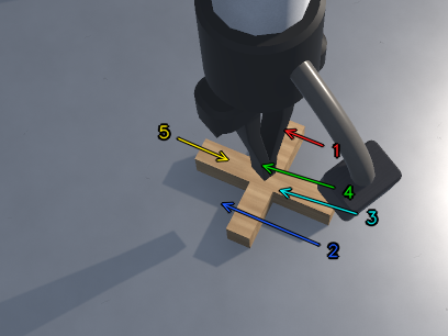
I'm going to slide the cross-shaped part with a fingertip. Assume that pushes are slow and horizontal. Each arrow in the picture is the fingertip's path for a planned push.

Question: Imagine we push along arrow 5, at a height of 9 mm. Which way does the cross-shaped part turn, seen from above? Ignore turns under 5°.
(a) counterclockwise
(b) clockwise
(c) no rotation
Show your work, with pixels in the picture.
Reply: The push goes from (178, 138) to (227, 159).
In the picture, it goes mostly right.
The center of mass is at (266, 181).
The push's line passes through the center of mass.
Pushing right, through the center of mass, slides it with almost no turn.
Answer: c
